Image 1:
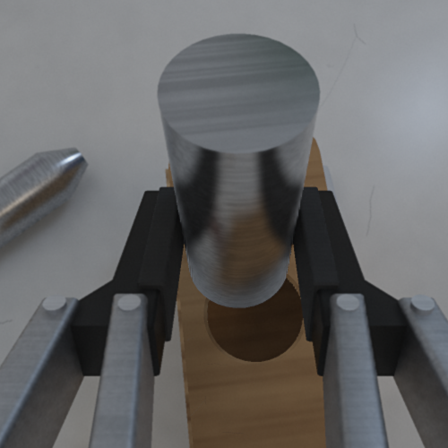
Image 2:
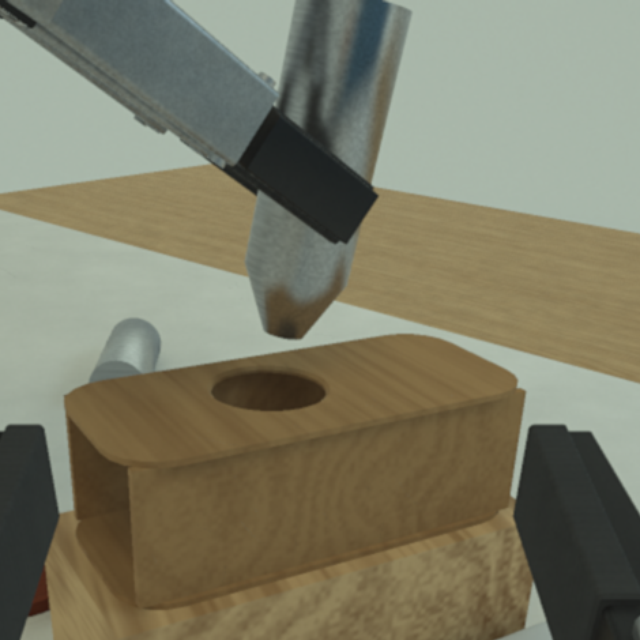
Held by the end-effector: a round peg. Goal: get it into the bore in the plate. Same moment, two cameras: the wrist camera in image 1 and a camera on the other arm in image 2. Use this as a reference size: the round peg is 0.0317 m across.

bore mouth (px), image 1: [255, 312]
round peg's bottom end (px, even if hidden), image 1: [238, 285]
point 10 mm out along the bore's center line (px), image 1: [255, 307]
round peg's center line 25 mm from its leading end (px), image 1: [238, 252]
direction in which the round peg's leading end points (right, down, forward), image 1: [0.00, 0.51, 0.86]
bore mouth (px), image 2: [268, 387]
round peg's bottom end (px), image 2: [282, 333]
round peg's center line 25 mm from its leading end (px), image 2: [300, 253]
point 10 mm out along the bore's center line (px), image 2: [269, 356]
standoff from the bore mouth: 14.7 mm
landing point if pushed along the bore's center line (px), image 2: [281, 378]
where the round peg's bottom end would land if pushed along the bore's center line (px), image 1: [238, 293]
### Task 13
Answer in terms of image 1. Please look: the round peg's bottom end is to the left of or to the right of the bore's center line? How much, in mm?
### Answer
left, 6.1 mm
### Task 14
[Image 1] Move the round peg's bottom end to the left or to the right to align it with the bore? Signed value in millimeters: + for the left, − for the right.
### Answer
-6.1
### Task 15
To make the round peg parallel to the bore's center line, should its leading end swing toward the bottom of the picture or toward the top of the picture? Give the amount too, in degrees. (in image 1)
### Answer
up, 11°
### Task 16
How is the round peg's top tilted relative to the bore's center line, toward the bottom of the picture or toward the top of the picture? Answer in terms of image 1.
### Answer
up
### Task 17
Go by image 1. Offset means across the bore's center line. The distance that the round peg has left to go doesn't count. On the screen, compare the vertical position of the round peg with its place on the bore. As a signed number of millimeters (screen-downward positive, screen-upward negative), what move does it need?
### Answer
+6.8 mm
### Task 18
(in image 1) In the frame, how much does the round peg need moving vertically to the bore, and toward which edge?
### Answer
6.8 mm, toward the bottom edge
